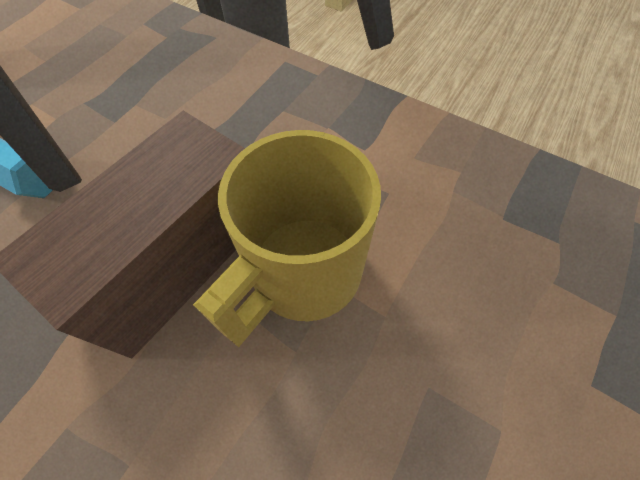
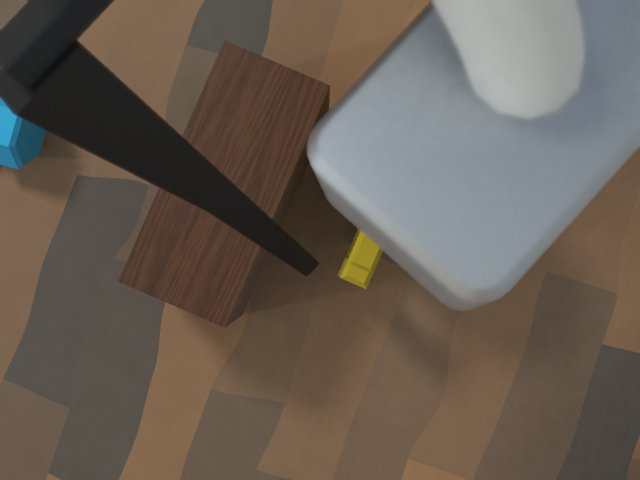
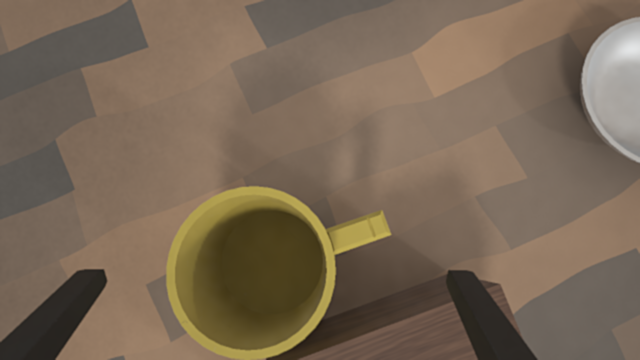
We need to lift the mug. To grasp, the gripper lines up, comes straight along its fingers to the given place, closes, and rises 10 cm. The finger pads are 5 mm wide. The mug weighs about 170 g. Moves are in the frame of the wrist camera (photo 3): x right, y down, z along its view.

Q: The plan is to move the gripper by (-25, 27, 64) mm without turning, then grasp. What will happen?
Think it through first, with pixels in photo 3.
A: Open fingertips: (132, 300) and (340, 300)
Their height above the table: 65 mm
Way in: clear.
The fingers overlap it by 20 mm from their tips.
Width at the pads: 59 mm
Once gripped, the pads press on it about 30° from head-on.
Weight: about 170 g
Center of mass: (277, 259)
The pads can hold that.
Answer: It's held firmly, and lifts cleanly.
